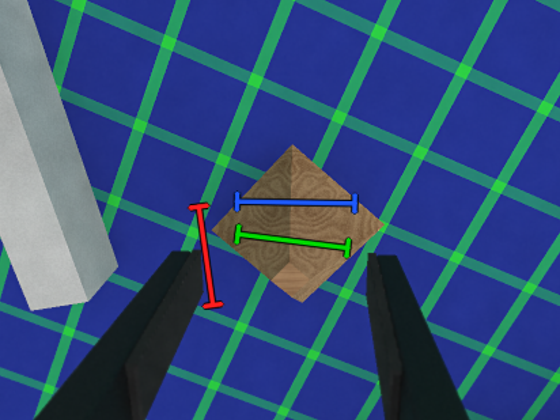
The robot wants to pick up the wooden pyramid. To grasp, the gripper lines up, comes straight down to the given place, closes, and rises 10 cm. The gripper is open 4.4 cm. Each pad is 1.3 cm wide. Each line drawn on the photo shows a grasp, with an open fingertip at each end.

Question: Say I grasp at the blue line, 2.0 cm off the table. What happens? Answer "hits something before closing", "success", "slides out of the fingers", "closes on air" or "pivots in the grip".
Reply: slides out of the fingers
